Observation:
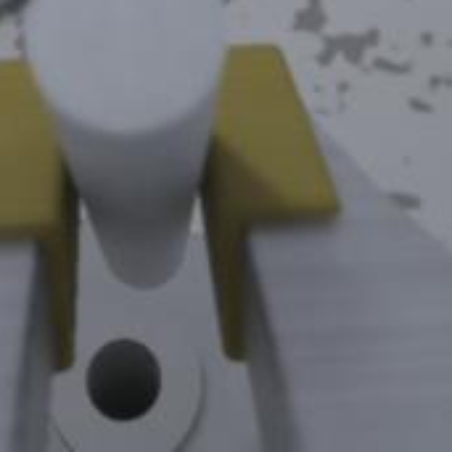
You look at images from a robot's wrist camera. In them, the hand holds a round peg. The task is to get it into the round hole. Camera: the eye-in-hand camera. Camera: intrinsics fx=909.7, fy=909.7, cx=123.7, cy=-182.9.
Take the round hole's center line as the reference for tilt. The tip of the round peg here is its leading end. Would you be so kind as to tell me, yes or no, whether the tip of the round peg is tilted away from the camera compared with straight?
Yes
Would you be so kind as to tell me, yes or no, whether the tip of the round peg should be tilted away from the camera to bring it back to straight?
No
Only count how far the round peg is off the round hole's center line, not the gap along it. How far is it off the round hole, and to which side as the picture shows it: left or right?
3.9 mm to the right
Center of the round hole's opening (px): (123, 378)
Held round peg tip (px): (144, 241)
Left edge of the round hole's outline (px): (86, 382)
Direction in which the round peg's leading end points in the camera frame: [0.03, 0.54, 0.84]
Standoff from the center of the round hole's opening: 36.4 mm
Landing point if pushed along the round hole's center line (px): (151, 376)
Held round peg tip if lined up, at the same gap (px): (110, 244)
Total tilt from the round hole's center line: 20 deg
